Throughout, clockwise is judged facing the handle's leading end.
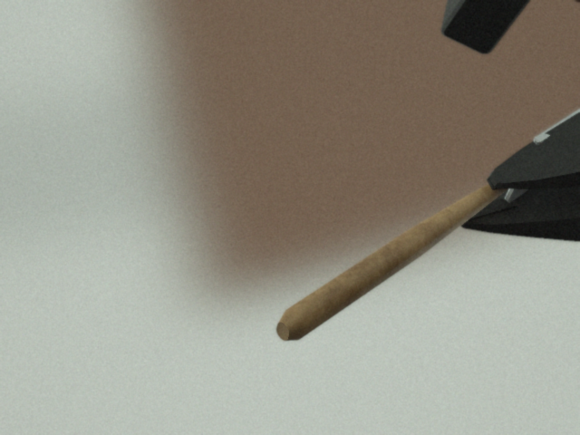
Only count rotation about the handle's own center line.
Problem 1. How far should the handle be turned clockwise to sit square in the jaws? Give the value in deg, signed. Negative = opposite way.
12
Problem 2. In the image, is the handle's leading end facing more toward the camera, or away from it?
Toward
